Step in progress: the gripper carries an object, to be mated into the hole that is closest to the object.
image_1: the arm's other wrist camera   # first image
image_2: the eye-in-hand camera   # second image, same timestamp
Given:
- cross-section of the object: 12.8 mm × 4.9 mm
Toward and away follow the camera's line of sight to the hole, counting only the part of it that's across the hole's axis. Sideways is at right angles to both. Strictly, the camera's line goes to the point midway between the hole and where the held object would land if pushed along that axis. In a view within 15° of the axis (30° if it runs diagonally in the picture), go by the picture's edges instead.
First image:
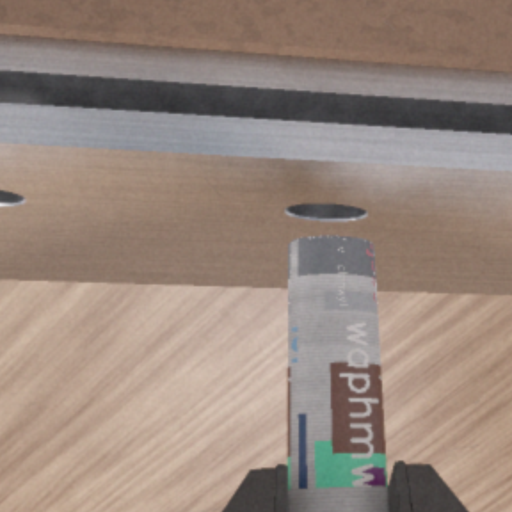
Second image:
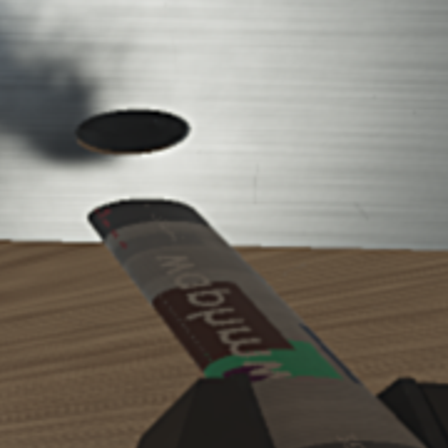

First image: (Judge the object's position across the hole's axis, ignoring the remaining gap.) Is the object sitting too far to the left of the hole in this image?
No

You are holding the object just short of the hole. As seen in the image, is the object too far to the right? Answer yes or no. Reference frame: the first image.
Yes

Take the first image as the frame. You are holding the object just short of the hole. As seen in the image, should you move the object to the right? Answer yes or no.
No

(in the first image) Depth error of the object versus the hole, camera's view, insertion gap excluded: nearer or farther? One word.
nearer
